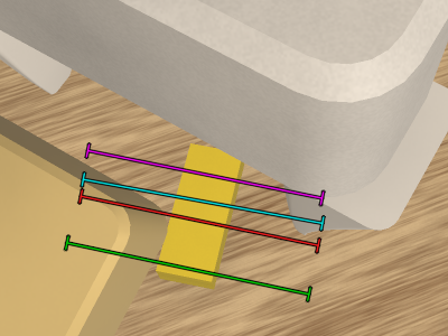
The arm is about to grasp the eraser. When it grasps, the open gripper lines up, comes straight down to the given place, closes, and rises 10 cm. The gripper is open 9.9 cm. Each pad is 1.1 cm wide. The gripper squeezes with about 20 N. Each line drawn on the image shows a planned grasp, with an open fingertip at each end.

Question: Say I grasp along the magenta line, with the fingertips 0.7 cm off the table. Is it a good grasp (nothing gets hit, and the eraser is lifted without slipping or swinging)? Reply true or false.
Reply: true
